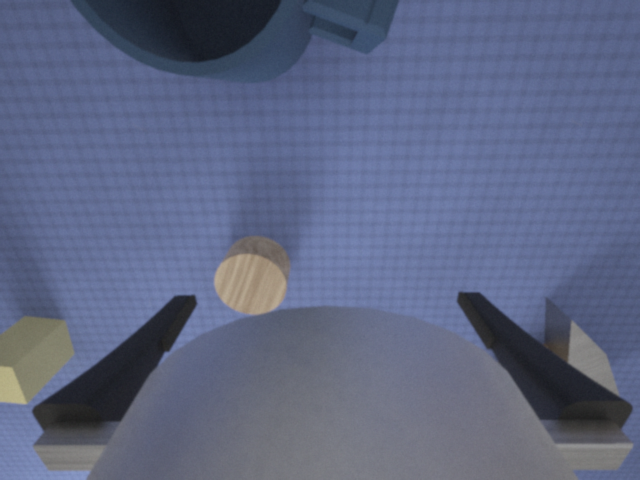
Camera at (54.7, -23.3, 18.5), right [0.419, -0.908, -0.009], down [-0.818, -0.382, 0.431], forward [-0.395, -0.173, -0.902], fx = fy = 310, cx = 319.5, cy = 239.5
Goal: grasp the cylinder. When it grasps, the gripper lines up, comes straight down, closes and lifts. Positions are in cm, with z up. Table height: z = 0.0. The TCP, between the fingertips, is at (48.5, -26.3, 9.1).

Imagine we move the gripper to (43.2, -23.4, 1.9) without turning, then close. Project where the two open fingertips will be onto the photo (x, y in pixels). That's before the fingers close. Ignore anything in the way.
(171, 277) and (324, 275)

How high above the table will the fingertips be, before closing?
1.9 cm

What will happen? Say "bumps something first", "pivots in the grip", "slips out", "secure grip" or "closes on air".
secure grip

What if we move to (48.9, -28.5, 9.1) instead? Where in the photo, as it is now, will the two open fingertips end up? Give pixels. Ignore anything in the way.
(254, 311) and (511, 308)

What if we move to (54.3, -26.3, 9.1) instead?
(246, 158) and (571, 152)
